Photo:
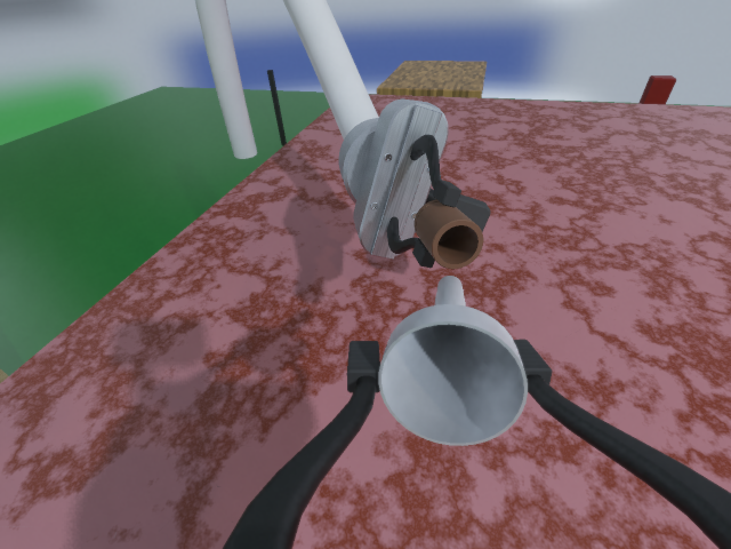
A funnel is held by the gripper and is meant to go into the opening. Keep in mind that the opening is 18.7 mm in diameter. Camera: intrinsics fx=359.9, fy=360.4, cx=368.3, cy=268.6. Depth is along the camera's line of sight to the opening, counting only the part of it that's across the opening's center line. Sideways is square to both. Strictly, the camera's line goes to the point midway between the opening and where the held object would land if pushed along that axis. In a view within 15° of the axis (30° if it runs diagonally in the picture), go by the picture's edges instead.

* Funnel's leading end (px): [449, 286]
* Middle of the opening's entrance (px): [458, 245]
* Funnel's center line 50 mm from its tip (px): [449, 346]
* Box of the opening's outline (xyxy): [437, 225, 478, 264]
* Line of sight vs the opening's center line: 32 degrees
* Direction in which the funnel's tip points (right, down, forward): [0.21, -0.31, 0.93]
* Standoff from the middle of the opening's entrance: 11.6 mm
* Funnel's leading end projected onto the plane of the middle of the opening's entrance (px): [441, 274]
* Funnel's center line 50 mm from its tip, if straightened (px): [504, 366]

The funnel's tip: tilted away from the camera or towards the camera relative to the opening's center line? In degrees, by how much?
Away, 19 degrees

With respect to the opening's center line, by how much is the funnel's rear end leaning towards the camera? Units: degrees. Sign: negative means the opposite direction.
19

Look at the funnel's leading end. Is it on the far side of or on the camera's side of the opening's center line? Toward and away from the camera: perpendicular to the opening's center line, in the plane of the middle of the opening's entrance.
Far side
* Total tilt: 22 degrees
